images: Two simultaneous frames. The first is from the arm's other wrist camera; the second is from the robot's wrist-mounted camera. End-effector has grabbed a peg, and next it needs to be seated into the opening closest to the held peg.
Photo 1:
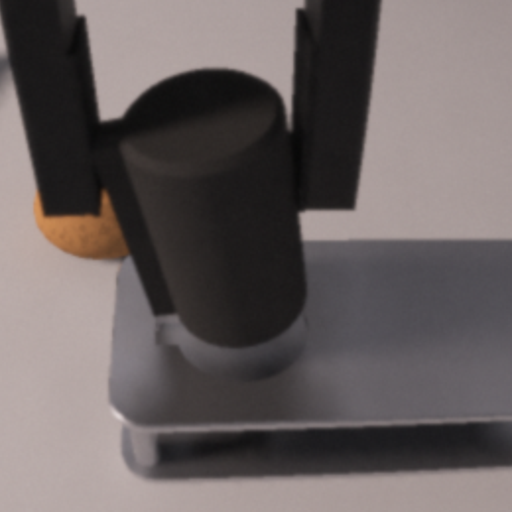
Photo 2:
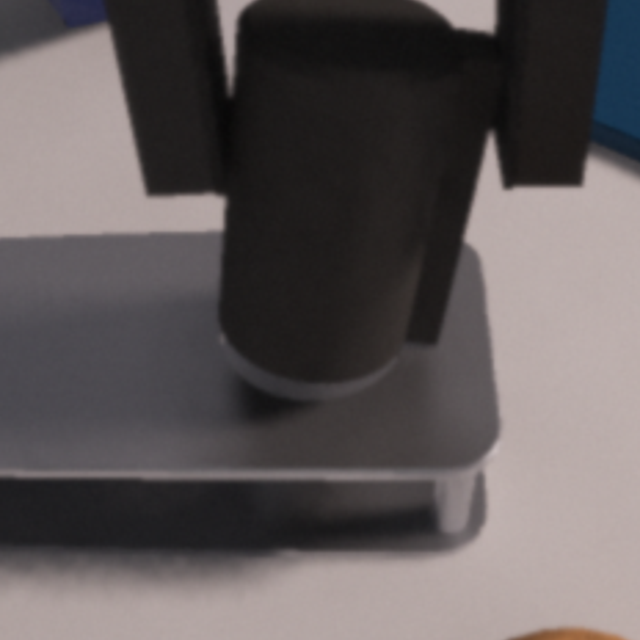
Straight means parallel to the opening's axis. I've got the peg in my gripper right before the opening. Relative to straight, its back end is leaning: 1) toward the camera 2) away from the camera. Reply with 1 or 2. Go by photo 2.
2
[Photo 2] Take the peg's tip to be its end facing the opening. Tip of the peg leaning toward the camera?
Yes
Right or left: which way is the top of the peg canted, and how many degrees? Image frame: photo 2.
Right, 8 degrees
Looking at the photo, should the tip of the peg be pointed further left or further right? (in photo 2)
It should be pointed further right.
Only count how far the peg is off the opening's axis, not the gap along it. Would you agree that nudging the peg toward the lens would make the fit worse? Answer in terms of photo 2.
Yes
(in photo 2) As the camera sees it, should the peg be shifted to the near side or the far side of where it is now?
the far side
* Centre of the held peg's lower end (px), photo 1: (241,296)
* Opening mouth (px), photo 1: (242,328)
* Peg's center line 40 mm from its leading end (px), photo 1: (202,127)
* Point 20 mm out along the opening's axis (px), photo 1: (241,249)
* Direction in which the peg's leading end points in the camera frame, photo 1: [0.26, 0.51, 0.82]
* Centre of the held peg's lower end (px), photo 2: (311,323)
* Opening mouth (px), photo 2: (313,330)
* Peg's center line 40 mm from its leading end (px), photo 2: (350,45)
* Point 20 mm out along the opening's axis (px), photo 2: (308,216)
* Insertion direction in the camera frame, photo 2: [0.07, 0.61, 0.79]
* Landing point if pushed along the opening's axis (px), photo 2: (312,349)
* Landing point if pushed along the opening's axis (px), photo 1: (241,314)
